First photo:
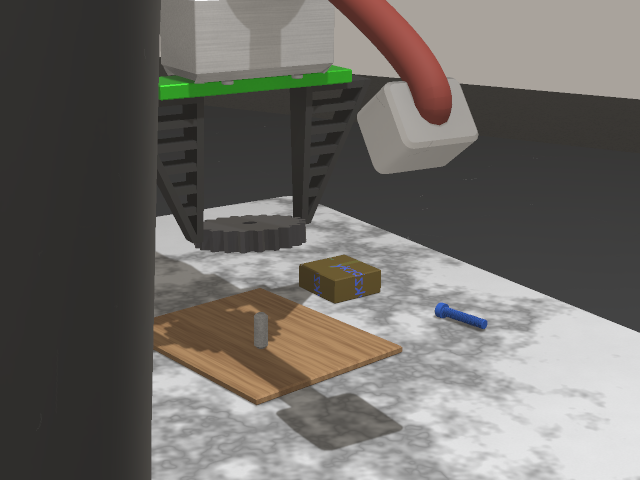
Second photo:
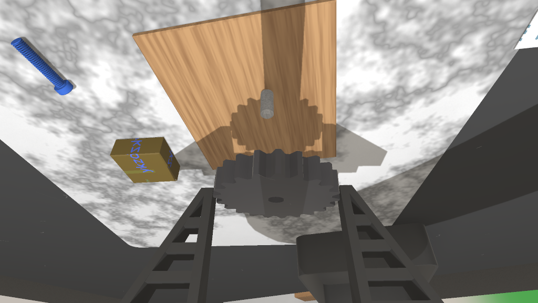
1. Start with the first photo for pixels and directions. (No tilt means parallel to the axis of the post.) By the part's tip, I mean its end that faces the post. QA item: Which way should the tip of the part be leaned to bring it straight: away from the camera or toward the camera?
The tip should be leaned 7.7° away from the camera.
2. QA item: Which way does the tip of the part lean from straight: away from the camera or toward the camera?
The tip leans 7.7° toward the camera.
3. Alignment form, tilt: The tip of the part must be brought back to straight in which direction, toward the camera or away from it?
The tip must be brought back 7.7° away from the camera.
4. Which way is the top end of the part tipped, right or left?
It's tipped left.
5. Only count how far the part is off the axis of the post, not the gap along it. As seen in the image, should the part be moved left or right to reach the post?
Right
